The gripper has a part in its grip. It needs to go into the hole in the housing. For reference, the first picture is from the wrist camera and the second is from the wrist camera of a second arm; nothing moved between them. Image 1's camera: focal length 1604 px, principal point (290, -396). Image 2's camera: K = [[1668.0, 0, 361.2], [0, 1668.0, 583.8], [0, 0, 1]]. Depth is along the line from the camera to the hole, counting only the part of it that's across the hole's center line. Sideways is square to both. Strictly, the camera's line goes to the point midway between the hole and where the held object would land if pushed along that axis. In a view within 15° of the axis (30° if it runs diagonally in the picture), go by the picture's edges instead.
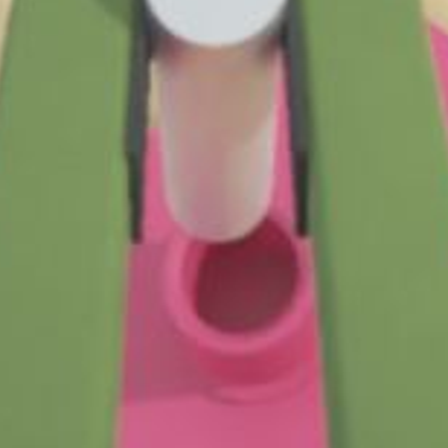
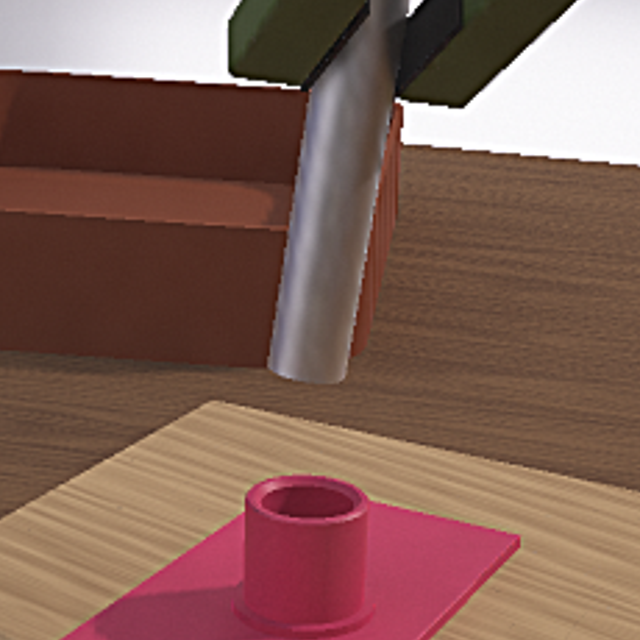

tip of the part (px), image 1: (218, 186)
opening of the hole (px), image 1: (238, 268)
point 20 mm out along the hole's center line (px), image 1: (219, 225)
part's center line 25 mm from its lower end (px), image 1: (217, 116)
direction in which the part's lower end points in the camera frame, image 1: [-0.03, 0.60, 0.80]
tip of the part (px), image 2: (306, 370)
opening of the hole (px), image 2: (307, 497)
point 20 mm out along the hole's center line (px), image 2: (312, 385)
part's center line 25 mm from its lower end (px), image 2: (330, 223)
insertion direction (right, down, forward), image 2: [-0.05, 0.90, 0.43]
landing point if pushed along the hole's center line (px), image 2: (301, 487)
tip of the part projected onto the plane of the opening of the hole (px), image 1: (238, 235)

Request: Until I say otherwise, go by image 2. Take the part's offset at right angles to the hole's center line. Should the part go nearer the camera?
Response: Yes

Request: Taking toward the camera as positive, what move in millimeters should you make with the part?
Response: 4 mm

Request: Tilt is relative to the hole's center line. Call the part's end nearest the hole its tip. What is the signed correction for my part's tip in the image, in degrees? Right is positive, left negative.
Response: 6.8°

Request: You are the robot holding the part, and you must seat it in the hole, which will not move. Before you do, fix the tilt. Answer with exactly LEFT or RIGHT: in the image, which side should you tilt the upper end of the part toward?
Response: LEFT

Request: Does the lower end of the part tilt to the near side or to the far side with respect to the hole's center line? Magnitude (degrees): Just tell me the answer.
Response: 2.0° to the near side

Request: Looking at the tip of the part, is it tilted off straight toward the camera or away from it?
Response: Toward
